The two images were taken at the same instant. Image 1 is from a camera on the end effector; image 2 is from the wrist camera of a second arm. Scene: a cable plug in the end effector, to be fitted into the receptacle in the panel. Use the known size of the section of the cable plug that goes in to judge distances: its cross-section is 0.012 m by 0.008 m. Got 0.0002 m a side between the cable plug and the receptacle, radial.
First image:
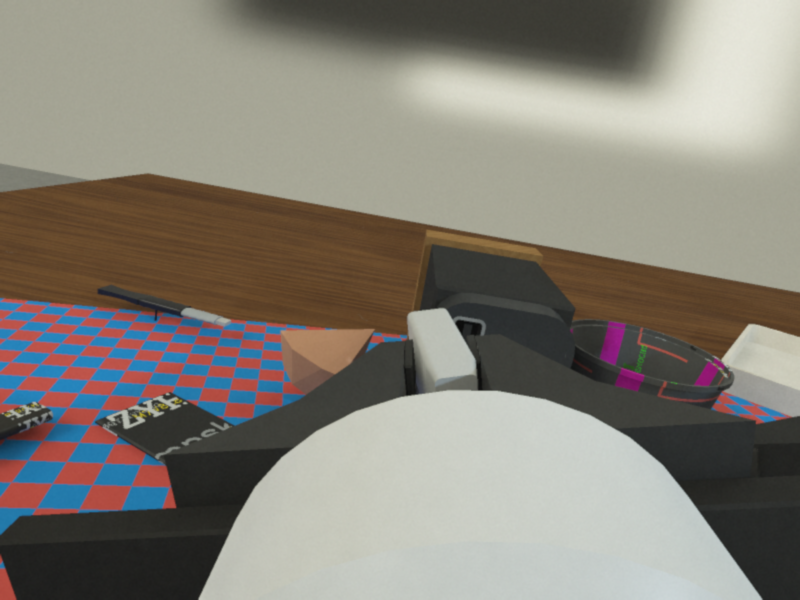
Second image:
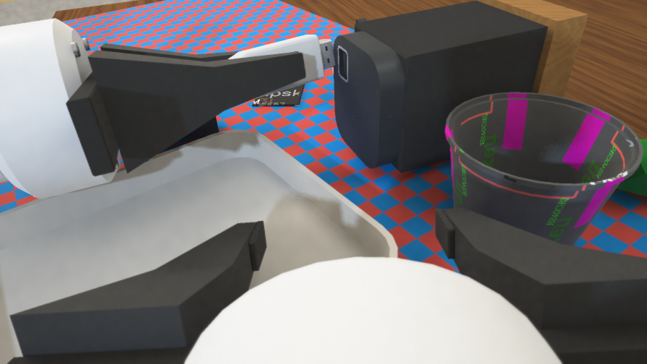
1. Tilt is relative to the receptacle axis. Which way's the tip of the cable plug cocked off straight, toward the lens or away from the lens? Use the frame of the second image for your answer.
Away
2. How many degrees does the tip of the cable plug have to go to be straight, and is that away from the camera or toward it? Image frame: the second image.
8.0°, toward the camera
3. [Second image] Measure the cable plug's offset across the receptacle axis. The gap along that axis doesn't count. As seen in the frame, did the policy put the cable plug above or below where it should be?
Above
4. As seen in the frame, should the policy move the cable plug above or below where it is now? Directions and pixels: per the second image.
Below
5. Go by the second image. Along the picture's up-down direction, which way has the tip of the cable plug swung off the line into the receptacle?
Upward
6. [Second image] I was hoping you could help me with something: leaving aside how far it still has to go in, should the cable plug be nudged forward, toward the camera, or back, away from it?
forward
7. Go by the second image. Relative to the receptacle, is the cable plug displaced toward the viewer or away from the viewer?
Away from the viewer
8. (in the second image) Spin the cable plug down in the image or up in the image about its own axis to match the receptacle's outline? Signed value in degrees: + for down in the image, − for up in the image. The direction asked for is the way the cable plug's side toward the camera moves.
14.4
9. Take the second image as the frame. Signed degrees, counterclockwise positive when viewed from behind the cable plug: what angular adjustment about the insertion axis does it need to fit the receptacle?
-14.4
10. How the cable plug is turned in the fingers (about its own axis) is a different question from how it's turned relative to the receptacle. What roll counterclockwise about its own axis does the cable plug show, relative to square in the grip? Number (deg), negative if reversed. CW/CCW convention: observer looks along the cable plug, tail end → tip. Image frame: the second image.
-0.2
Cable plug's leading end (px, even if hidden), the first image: (425, 330)
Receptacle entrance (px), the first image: (465, 339)
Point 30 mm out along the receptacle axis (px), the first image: (474, 382)
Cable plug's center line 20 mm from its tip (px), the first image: (437, 358)
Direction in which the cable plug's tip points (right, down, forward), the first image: [-0.12, -0.32, 0.94]
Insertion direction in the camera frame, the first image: [0.04, -0.29, 0.95]
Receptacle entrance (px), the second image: (343, 64)
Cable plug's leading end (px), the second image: (329, 52)
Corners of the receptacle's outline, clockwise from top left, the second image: (338, 47), (346, 53), (347, 80), (339, 74)
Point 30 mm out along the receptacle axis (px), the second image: (277, 78)
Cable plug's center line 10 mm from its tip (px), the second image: (310, 57)
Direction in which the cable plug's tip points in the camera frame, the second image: [0.86, -0.35, 0.38]
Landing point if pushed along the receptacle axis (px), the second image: (331, 52)
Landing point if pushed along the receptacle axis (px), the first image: (425, 329)
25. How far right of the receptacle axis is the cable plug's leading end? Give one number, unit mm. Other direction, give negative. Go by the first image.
-11.8
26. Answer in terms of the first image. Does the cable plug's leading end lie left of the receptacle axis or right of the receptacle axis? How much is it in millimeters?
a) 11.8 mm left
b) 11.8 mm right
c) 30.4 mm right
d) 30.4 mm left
a
